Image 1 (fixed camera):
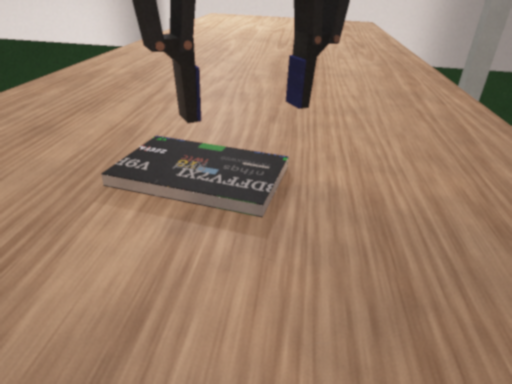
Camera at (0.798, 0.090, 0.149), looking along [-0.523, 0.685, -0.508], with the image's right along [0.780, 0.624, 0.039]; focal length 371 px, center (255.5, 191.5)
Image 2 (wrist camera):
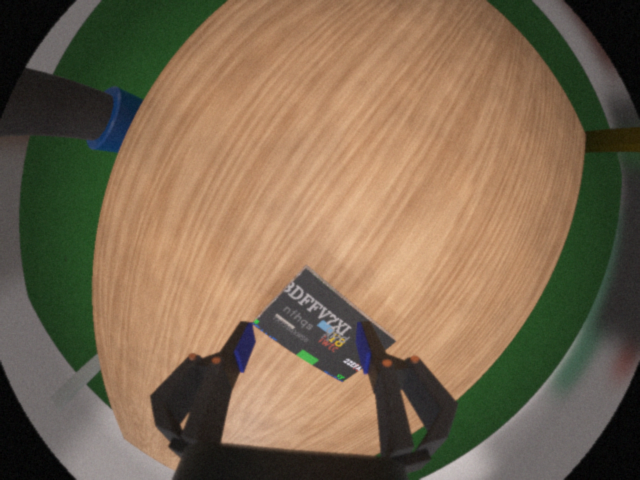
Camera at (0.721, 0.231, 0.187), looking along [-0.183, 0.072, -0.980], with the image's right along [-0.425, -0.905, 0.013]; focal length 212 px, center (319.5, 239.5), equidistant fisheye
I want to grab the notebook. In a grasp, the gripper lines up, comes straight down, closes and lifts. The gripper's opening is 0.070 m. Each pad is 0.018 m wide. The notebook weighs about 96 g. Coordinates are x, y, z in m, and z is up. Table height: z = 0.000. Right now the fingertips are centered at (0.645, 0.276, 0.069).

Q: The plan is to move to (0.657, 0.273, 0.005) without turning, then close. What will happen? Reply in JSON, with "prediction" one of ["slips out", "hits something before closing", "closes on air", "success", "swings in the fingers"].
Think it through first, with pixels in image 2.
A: Open fingertips: (268, 282) and (343, 281)
Their height above the table: 0.005 m
Way in: clear.
The fingers overlap it by 0.006 m from their tips.
They meet a corner or a slope.
That's too steep for friction to hold.
Answer: {"prediction": "slips out"}
